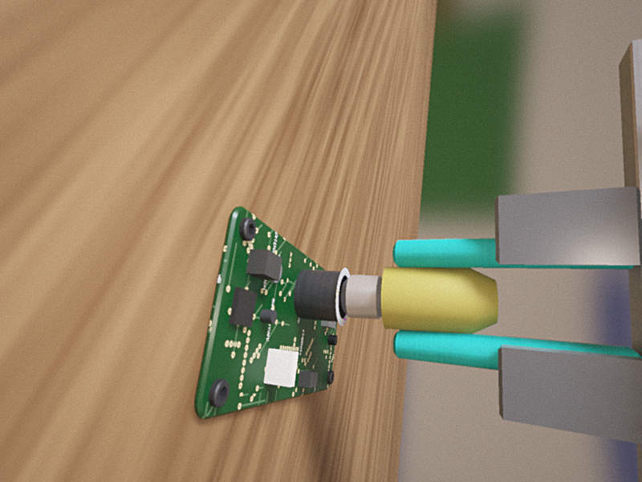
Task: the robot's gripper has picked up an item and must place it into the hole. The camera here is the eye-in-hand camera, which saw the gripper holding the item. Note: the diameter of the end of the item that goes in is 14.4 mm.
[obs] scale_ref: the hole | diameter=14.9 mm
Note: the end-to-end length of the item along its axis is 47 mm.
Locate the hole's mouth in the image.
(343, 296)
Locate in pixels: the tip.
(344, 296)
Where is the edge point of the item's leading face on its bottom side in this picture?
(344, 311)
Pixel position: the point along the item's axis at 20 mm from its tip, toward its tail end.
(404, 298)
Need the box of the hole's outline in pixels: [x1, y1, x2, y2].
[338, 275, 349, 318]
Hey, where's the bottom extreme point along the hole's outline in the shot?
(342, 318)
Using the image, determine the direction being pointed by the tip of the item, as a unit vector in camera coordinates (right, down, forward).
[-0.95, 0.01, 0.31]
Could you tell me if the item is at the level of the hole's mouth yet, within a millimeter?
Yes
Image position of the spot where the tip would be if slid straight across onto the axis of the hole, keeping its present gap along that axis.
(344, 296)
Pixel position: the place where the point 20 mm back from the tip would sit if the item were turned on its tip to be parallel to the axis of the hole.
(404, 300)
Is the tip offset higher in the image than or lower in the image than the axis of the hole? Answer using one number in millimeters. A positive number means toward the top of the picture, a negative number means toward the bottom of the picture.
0.2
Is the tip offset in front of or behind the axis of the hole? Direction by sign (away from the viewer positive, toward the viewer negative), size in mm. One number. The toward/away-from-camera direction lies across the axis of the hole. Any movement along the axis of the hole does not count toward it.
-0.1
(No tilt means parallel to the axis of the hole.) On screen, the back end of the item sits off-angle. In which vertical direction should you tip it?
Down
